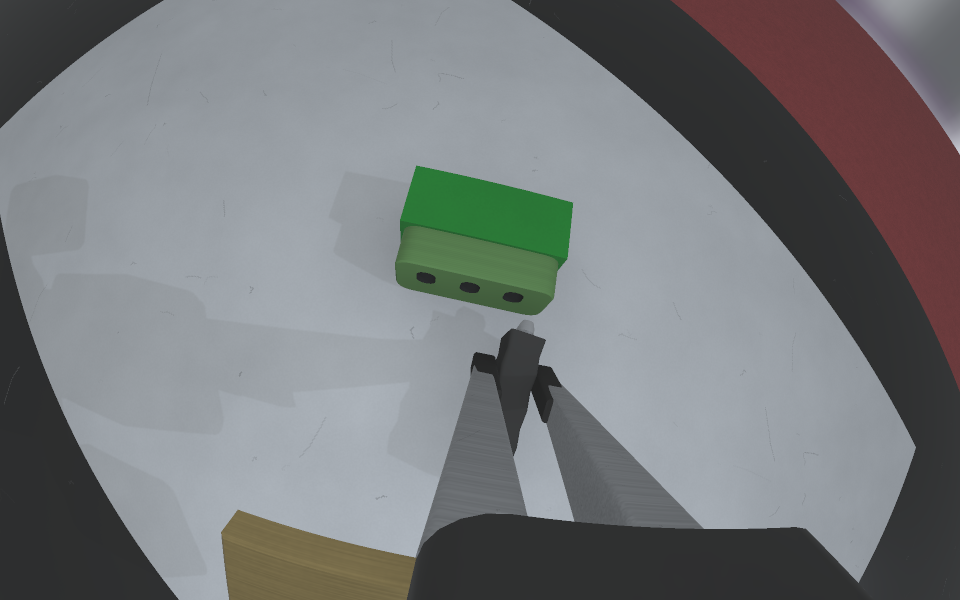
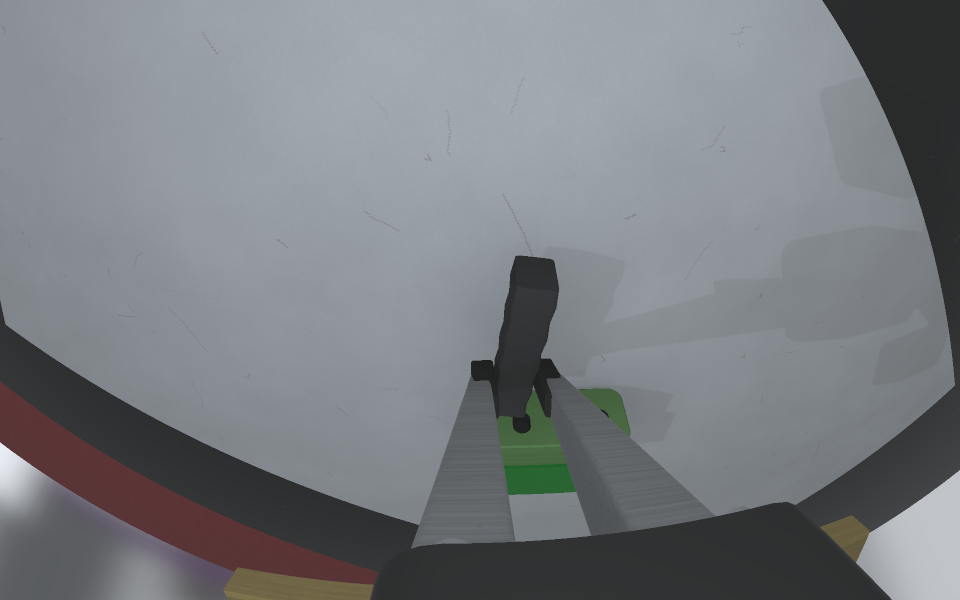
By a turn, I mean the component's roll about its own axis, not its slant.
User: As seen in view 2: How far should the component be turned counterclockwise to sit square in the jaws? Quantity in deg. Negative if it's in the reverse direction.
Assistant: +4
